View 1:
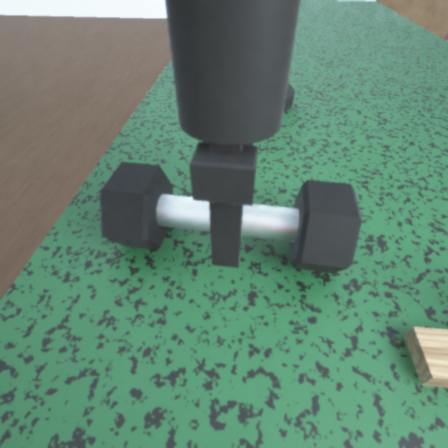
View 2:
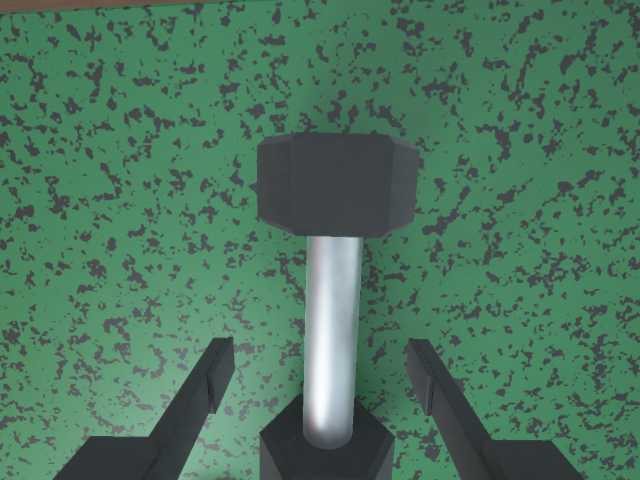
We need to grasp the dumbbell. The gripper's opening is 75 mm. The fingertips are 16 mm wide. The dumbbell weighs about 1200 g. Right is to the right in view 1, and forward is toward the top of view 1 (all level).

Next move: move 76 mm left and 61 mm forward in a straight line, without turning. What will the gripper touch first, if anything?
The dumbbell
